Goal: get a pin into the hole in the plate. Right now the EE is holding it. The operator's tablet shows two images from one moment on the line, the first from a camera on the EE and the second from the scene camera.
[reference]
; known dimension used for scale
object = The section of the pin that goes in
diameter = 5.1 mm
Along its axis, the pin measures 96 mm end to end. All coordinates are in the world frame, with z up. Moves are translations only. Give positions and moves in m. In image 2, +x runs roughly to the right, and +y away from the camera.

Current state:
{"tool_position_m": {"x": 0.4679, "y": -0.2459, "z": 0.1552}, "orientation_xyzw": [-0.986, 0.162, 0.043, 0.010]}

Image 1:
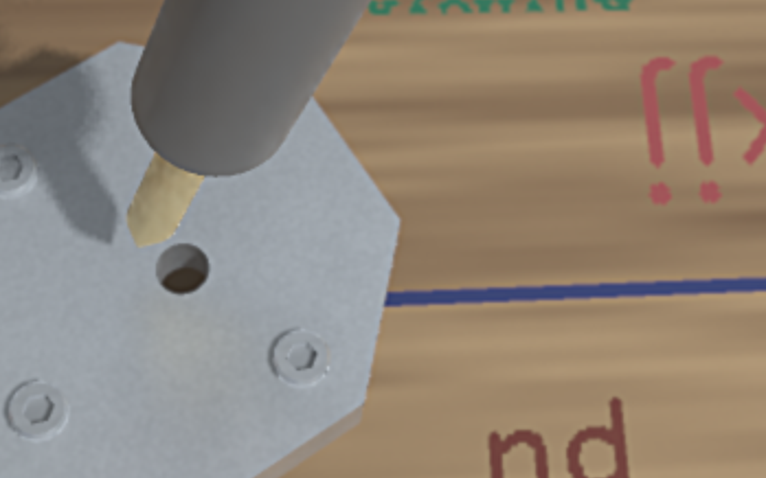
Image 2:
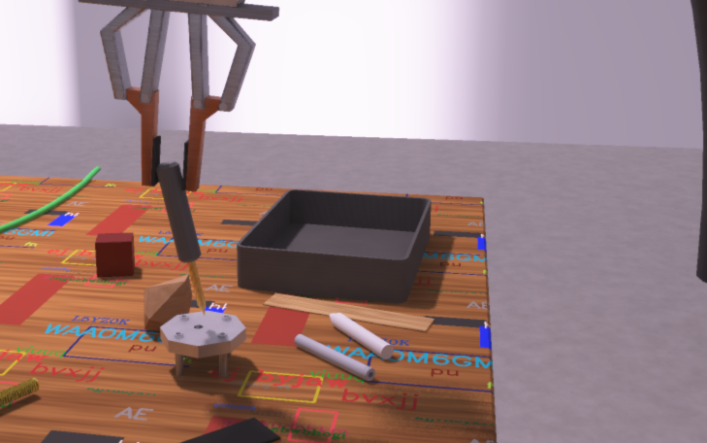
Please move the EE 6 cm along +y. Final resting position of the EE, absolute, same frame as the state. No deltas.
{"x": 0.4679, "y": -0.1859, "z": 0.1552}
